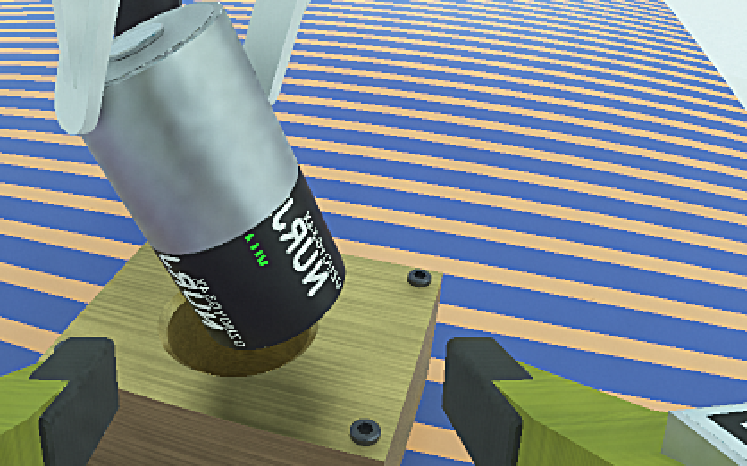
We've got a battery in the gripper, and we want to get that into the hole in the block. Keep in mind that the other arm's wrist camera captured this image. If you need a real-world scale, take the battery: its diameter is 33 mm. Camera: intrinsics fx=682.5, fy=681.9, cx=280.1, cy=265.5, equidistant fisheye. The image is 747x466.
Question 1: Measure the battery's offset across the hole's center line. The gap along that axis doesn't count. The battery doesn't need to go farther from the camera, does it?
Yes, it does.

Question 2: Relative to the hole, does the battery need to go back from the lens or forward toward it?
Back from the lens, 9.6 mm.

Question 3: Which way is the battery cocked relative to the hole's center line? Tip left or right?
Right

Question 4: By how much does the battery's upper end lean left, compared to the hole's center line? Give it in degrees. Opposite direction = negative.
+22

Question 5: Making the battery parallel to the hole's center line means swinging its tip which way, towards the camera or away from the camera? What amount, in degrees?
1° towards

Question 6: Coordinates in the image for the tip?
[273, 293]

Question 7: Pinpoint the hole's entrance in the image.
[238, 319]

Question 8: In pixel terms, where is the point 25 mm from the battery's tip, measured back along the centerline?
[223, 203]

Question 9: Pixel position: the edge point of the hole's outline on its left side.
[166, 323]

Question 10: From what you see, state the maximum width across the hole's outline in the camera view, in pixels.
145

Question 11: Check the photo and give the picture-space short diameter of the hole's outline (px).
93

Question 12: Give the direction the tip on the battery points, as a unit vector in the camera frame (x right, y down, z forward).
[0.39, 0.72, 0.57]

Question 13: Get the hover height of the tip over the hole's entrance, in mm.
14.9

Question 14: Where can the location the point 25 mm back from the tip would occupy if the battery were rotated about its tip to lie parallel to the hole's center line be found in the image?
[270, 191]

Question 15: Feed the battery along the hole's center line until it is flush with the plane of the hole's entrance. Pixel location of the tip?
[275, 344]
